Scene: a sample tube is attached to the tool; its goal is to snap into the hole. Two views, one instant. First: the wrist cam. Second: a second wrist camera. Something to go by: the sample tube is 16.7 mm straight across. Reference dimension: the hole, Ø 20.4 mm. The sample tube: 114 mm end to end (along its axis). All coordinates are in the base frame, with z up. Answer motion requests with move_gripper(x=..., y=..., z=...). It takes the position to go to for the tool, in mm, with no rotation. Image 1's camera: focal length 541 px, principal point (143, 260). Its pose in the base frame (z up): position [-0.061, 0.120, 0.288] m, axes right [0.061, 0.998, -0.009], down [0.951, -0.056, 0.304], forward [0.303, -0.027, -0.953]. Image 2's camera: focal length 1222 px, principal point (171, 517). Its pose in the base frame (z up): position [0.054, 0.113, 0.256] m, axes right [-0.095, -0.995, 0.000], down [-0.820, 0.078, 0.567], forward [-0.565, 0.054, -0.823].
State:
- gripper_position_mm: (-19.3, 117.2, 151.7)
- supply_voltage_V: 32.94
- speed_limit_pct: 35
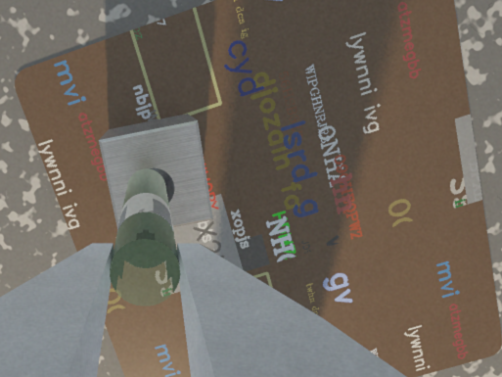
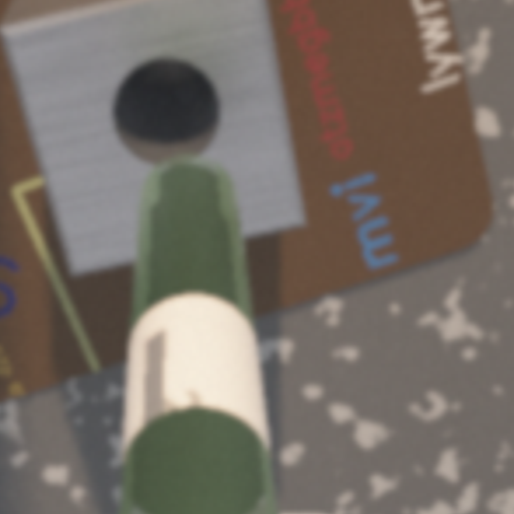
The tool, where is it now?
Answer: (-19.3, 117.2, 151.7)
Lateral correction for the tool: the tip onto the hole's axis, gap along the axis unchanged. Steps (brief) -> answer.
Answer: Now at (-19.3, 117.2, 151.7)
Move by (6.2, 3.2, 0.0)
x: -19.3 + 6.2 = -13.1
y: 117.2 + 3.2 = 120.4
z: 151.7 + 0.0 = 151.7
Final answer: move_gripper(x=-13.1, y=120.4, z=151.7)
